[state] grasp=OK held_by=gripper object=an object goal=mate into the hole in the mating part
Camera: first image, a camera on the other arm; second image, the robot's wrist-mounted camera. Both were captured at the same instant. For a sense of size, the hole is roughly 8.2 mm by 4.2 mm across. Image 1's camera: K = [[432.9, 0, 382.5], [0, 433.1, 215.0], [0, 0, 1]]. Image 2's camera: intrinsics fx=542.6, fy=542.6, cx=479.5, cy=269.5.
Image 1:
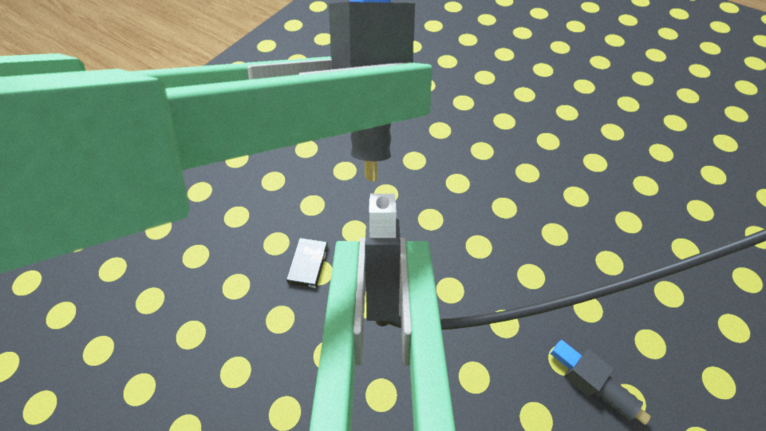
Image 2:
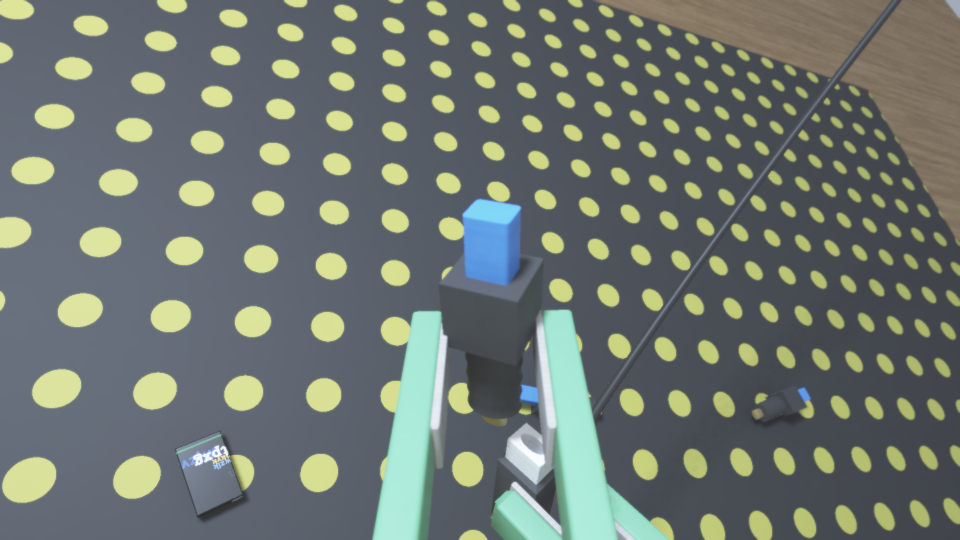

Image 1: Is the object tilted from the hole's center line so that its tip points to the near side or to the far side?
near side

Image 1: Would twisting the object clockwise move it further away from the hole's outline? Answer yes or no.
No

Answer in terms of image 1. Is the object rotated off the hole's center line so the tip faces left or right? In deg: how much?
0°

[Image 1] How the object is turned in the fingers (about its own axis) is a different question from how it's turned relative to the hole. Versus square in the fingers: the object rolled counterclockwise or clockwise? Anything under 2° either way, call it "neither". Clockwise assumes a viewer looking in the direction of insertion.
clockwise

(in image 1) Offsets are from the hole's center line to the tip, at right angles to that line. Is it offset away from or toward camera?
Away

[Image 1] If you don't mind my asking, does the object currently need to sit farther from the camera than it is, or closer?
closer

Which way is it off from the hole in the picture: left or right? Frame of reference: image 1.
Left

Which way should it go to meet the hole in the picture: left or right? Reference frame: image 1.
Right
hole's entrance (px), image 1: [382, 202]
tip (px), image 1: [370, 178]
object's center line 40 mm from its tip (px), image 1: [370, 43]
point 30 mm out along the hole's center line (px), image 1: [382, 103]
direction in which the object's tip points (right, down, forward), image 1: [-0.01, 0.91, 0.41]
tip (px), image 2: [494, 420]
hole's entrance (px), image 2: [532, 444]
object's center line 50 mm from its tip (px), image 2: [492, 270]
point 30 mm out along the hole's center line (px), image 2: [546, 370]
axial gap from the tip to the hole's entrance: 0.28 cm
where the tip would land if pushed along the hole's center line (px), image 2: [494, 426]
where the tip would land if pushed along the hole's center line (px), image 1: [371, 186]
